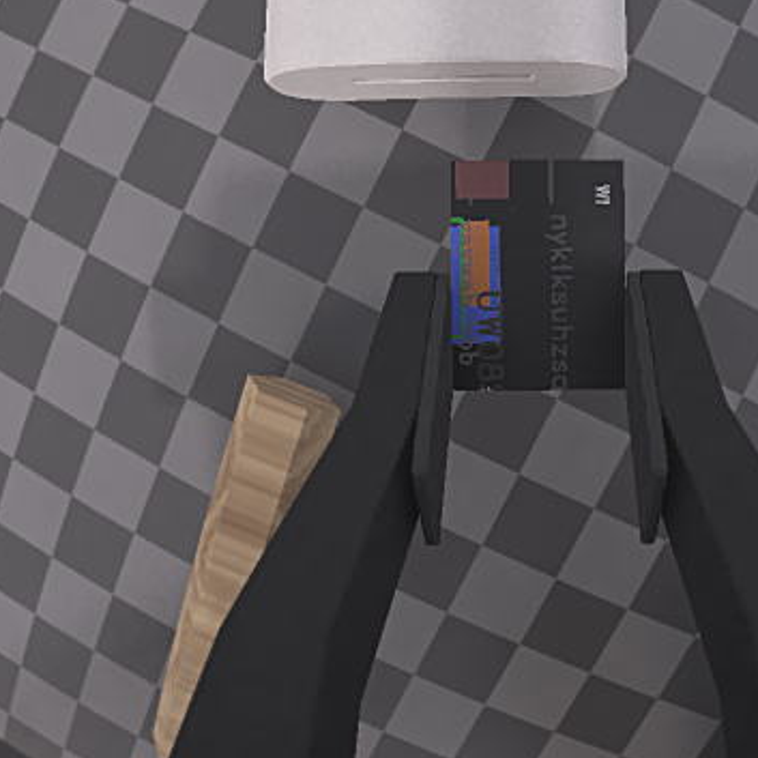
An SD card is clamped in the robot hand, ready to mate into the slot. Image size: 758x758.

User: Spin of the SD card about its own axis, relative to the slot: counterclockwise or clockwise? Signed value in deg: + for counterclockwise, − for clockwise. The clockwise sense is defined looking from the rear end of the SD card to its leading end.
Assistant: 3

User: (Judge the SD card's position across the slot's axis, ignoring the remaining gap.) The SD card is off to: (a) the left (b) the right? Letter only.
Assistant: b

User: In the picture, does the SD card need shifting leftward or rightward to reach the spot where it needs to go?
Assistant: It needs shifting leftward.

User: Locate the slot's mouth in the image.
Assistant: [442, 78]

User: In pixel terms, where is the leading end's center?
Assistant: [537, 160]

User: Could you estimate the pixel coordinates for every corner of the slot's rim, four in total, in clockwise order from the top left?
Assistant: [351, 78], [532, 74], [531, 80], [355, 83]

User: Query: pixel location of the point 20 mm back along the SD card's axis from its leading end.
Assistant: [538, 304]

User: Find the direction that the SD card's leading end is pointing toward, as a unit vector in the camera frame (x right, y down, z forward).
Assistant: [-0.01, -1.00, -0.06]

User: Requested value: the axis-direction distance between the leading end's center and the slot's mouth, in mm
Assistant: 12

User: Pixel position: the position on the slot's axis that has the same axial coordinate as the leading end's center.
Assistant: [442, 161]

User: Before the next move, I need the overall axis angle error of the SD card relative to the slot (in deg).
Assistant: 0
